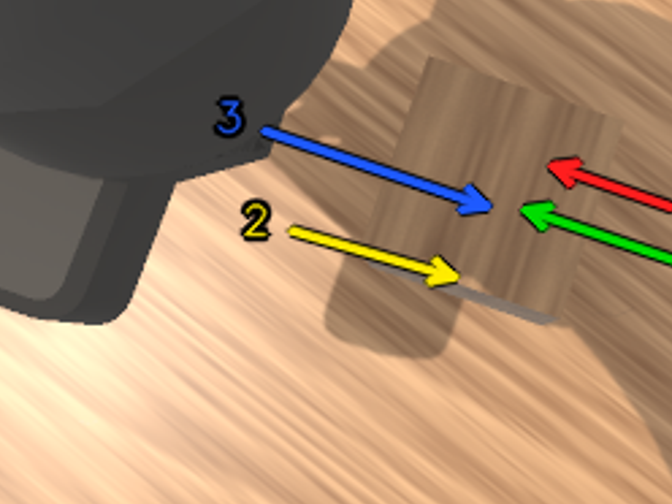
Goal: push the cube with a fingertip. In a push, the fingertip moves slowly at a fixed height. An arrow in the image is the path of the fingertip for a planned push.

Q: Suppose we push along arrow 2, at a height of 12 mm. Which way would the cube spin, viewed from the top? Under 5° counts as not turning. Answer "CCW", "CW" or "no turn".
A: CCW
